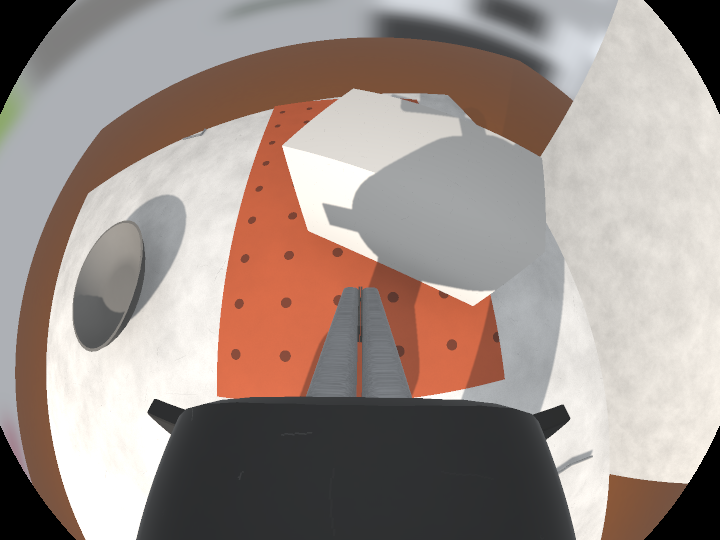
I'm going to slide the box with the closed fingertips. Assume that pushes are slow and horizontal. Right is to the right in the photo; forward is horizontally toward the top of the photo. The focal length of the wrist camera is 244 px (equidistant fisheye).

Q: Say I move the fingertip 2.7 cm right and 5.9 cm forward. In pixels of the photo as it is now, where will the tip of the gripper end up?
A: (407, 194)

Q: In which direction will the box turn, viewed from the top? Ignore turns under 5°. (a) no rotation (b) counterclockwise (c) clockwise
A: a

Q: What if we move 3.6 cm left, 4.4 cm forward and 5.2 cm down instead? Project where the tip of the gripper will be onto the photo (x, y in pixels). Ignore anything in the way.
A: (310, 258)

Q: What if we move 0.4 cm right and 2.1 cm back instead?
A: (369, 341)

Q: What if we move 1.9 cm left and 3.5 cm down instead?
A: (328, 313)

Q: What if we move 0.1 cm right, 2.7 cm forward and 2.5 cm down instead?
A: (362, 263)
